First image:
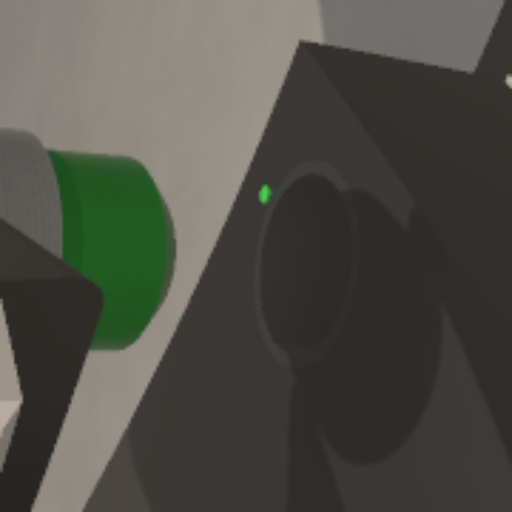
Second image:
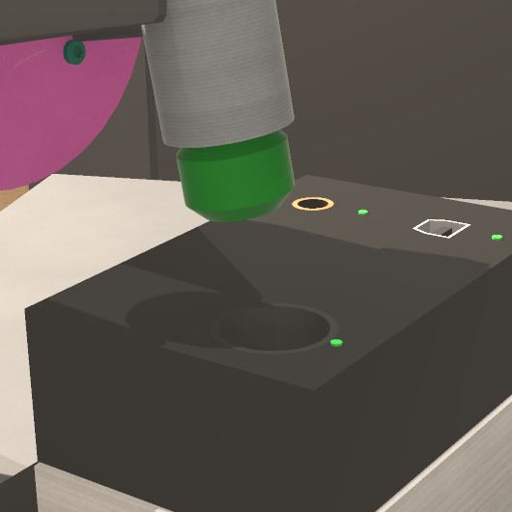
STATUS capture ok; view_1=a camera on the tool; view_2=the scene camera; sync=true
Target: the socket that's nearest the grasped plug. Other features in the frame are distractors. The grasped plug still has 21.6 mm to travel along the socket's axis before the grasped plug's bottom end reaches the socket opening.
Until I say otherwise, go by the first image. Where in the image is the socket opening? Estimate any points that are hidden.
(303, 264)

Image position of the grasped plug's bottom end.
(140, 254)

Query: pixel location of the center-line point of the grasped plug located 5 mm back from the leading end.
(95, 252)

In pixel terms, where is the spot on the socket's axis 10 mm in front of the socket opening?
(223, 256)

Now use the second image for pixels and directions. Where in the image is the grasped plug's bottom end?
(242, 209)

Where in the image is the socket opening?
(274, 328)

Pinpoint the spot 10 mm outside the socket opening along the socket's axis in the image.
(273, 274)

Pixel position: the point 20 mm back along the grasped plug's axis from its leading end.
(222, 93)

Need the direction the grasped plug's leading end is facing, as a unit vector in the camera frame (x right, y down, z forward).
[0.19, 0.93, 0.30]

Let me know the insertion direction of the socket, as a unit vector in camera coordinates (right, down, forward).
[0.05, 0.93, 0.36]

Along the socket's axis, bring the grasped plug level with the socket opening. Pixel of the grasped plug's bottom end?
(245, 327)

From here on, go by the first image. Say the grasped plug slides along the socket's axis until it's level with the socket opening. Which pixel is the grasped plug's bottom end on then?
(326, 272)

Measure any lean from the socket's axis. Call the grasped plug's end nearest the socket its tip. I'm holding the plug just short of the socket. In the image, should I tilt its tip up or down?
Down

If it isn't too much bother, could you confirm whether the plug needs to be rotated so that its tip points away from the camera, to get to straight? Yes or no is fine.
No

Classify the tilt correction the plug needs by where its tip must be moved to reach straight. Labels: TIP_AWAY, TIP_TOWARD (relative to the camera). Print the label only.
TIP_TOWARD

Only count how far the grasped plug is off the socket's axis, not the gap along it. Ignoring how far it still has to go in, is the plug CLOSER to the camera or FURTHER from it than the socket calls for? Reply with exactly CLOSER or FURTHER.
CLOSER

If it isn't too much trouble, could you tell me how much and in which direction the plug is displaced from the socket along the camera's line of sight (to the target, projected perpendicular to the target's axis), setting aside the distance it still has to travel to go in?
5 mm toward the camera

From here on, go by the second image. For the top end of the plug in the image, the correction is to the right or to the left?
right

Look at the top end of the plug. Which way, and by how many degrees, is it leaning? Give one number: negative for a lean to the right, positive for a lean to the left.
+8°
